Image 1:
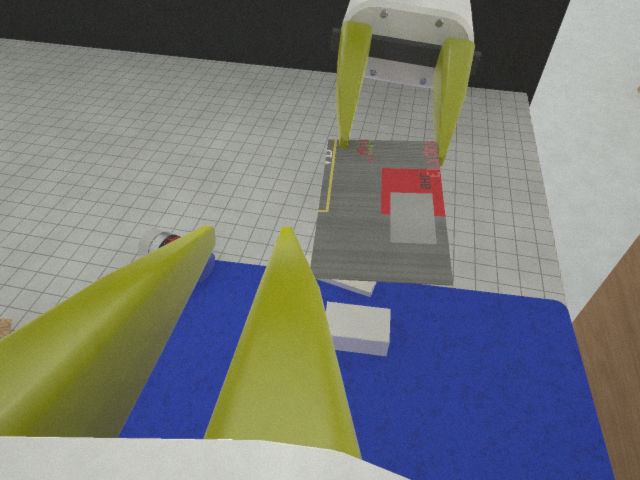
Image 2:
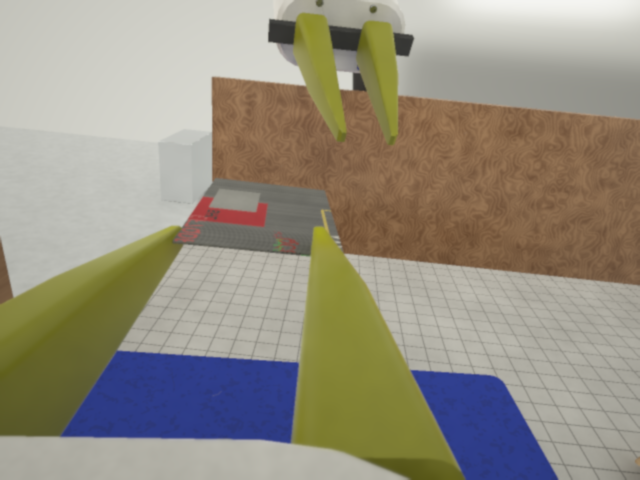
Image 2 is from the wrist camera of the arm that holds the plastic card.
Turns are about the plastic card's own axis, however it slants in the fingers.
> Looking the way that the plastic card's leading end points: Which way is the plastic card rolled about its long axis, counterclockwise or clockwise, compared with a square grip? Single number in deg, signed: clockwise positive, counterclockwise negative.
7
